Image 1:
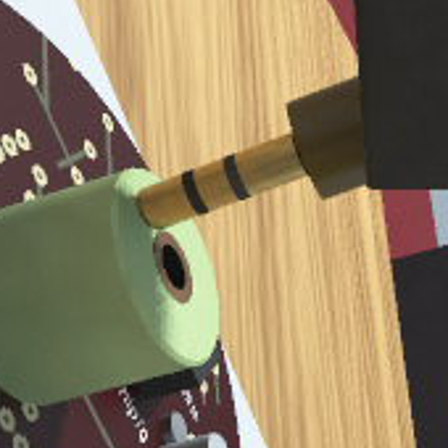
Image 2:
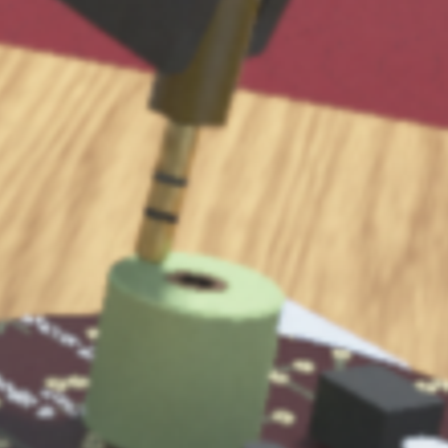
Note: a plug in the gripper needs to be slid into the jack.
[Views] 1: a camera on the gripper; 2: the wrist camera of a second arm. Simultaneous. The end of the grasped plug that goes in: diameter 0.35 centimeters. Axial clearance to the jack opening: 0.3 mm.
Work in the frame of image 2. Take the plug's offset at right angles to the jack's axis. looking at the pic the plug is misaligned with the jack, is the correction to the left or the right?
to the right
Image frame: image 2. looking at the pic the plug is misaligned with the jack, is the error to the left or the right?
to the left
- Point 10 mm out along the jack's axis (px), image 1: (283, 236)
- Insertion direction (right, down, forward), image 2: [-0.14, 0.91, 0.39]
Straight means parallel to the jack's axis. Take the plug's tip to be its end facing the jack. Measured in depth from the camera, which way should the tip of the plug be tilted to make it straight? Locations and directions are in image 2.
Away from the camera
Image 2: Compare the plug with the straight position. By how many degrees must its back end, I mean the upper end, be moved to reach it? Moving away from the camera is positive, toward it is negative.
-7.2°
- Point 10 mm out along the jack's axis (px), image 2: (215, 180)
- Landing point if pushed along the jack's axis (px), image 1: (140, 213)
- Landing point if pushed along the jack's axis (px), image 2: (148, 263)
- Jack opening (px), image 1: (173, 267)
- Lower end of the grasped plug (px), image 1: (143, 212)
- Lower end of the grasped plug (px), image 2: (149, 260)
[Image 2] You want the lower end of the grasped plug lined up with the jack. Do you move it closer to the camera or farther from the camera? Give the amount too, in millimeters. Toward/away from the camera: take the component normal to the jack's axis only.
2.7 mm closer
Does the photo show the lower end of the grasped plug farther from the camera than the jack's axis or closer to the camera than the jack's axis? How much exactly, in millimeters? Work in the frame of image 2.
2.7 mm farther
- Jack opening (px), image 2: (196, 281)
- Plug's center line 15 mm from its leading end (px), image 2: (188, 106)
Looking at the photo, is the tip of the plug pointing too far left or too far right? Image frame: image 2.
It's pointing too far left.
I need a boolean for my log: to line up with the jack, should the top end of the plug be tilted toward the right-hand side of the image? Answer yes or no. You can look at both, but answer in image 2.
no
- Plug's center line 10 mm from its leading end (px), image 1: (259, 169)
